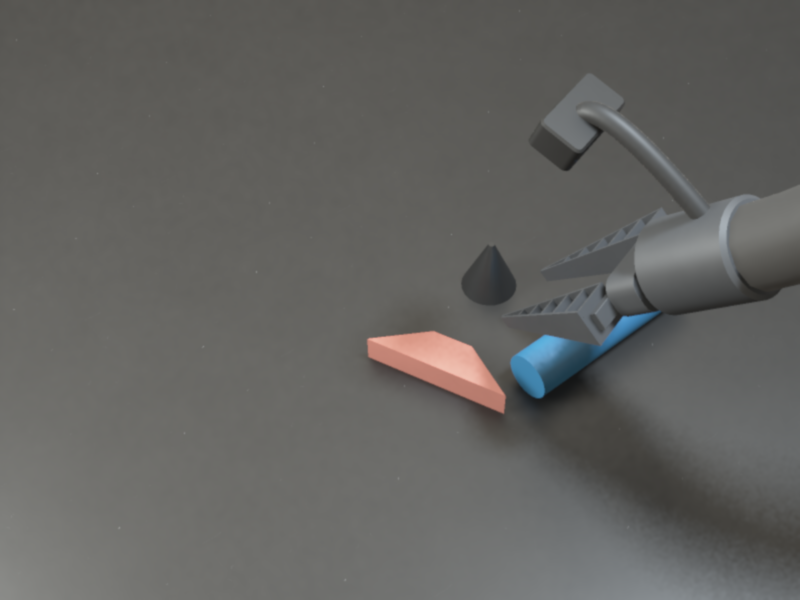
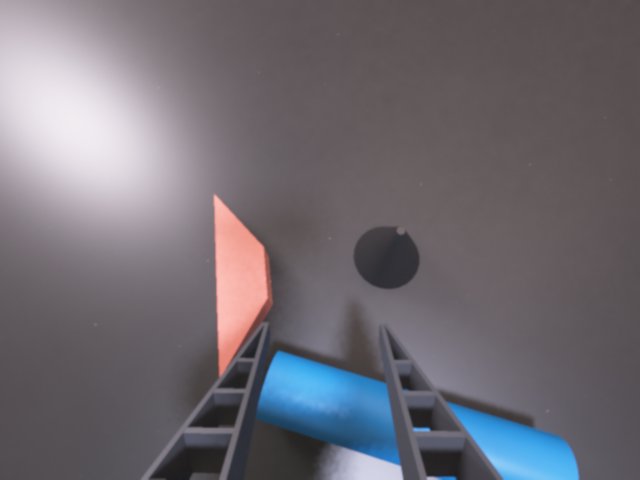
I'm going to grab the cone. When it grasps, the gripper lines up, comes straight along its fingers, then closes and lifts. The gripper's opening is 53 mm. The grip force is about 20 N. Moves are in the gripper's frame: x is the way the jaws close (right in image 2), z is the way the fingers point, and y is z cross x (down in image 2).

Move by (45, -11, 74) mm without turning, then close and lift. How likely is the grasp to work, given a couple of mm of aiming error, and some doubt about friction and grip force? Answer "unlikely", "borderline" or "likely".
likely
